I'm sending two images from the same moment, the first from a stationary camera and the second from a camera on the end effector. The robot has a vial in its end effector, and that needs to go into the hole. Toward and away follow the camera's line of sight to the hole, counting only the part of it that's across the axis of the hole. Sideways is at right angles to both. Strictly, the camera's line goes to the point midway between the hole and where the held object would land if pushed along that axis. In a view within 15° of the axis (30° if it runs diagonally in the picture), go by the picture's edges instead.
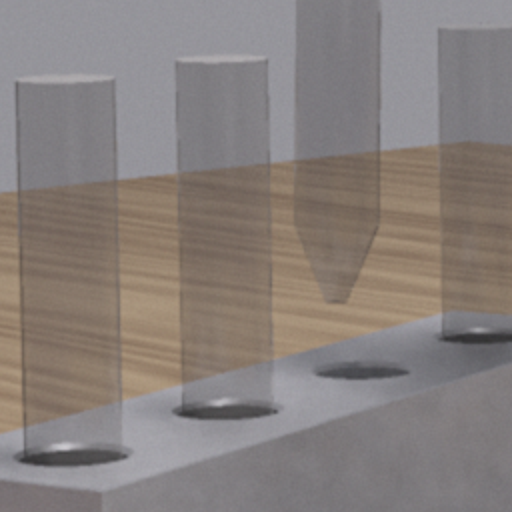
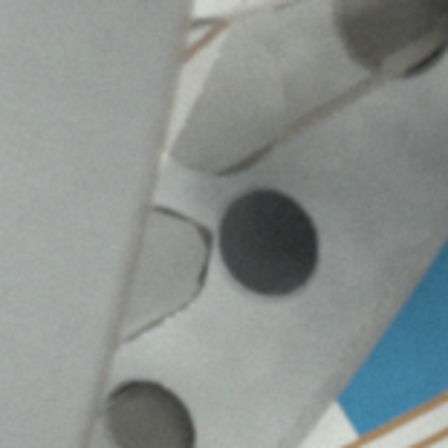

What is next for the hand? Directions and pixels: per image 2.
Tilt the vial's tail end 2.3 degrees toward the bottom of the picture and 3.3 degrees further from the camera, pivoting on its tip. Shift the vial 6.8 mm toward the bottom of the picture and 1.3 mm nearer to the camera. Then guide it straight in.
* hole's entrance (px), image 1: [363, 370]
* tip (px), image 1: [336, 302]
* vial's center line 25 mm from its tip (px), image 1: [337, 170]
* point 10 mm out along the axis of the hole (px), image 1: [362, 317]
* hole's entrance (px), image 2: [264, 245]
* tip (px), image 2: [201, 237]
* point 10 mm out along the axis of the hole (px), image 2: [238, 265]
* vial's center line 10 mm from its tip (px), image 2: [171, 253]
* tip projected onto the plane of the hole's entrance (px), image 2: [236, 215]
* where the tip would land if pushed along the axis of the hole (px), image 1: [337, 366]
